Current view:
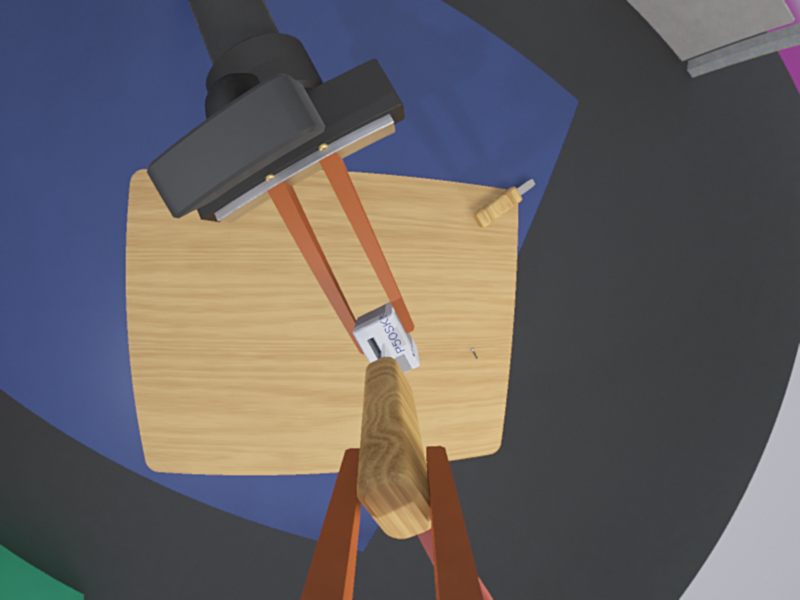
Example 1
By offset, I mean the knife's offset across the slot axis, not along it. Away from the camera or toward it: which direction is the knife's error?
Toward the camera.
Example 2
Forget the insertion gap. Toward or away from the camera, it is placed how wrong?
Too much toward the camera
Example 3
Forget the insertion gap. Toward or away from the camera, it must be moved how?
Away from the camera
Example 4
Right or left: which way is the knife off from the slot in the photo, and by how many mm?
Right, 6.2 mm
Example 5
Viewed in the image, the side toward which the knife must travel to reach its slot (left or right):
Left
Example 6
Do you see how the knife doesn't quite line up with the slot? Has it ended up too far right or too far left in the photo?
It's ended up too far right.
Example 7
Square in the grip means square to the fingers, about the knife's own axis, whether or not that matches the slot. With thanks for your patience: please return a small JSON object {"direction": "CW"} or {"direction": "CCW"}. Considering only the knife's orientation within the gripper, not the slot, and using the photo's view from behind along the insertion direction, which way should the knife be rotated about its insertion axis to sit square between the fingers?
{"direction": "CW"}
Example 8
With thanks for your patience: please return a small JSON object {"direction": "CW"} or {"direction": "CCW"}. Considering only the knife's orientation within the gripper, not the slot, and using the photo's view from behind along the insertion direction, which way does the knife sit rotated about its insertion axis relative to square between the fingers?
{"direction": "CCW"}
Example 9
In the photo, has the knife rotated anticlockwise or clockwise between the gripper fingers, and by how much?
It has rotated 24° anticlockwise between the fingers.
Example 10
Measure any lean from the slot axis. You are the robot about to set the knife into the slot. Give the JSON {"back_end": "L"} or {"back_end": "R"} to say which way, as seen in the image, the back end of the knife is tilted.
{"back_end": "R"}
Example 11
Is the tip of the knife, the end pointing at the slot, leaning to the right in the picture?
No
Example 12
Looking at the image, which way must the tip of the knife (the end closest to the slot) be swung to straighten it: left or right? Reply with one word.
right
